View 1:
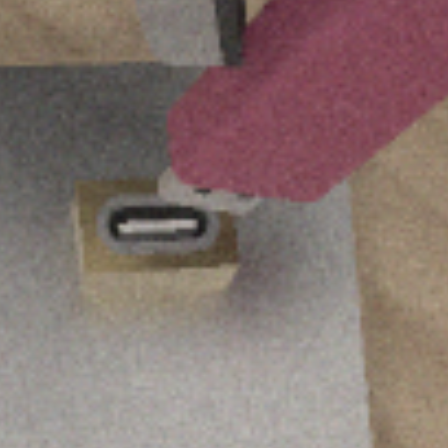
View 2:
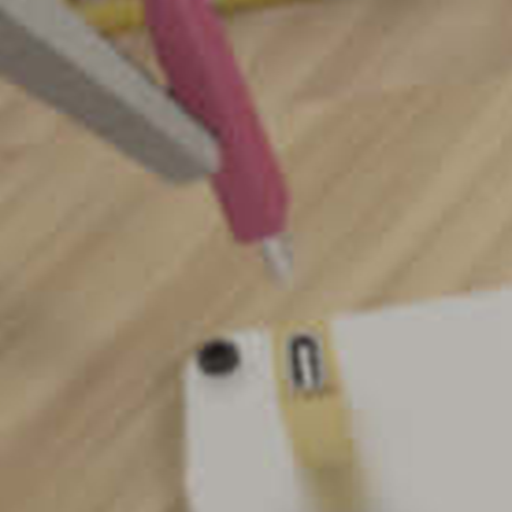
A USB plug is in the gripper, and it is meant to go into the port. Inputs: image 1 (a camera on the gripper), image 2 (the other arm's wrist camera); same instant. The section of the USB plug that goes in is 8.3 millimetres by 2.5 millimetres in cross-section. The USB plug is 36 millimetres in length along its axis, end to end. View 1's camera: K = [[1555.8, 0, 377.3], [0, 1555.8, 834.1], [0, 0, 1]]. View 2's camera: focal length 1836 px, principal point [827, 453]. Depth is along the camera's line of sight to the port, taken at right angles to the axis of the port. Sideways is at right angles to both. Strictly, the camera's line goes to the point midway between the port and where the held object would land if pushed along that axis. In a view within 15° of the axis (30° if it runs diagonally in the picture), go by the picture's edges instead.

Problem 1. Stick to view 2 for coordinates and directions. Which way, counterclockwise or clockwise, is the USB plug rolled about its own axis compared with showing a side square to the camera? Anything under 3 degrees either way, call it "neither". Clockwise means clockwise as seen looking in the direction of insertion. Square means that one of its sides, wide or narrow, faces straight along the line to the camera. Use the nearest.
Clockwise

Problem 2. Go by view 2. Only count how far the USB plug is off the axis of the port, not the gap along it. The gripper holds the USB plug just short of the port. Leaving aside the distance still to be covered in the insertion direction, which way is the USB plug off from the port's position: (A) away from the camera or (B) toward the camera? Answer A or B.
A

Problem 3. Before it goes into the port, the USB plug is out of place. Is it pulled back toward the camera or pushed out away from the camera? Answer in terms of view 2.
Pushed out

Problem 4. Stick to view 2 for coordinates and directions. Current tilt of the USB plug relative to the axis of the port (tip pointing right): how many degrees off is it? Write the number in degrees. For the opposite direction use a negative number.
6

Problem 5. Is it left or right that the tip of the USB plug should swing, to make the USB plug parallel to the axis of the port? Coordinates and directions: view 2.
Left

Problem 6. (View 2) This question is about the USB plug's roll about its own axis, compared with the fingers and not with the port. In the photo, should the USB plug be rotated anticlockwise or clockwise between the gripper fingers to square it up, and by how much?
It should be rotated 6° clockwise between the fingers.

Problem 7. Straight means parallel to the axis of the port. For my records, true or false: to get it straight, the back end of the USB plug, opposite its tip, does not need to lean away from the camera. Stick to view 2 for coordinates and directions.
True

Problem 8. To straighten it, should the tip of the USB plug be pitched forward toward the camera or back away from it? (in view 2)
The tip should be pitched back away from the camera.

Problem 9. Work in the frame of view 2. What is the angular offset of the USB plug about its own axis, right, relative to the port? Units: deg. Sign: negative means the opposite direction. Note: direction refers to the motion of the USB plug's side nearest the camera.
-4
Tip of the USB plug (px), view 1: [204, 194]
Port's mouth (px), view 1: [158, 223]
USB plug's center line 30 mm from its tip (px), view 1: [404, 8]
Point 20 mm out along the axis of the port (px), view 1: [176, 165]
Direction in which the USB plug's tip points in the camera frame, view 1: [-0.51, 0.04, 0.86]
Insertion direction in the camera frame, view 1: [-0.20, -0.16, 0.97]
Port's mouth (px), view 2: [304, 360]
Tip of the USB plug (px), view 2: [286, 272]
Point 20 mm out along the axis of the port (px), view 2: [271, 245]
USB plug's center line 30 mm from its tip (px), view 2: [189, 40]
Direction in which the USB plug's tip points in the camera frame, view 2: [0.21, 0.82, 0.53]
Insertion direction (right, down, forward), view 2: [-0.03, 0.64, 0.77]
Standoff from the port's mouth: 13 mm
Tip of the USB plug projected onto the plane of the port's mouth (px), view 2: [307, 344]
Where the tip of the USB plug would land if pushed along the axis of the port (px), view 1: [190, 229]
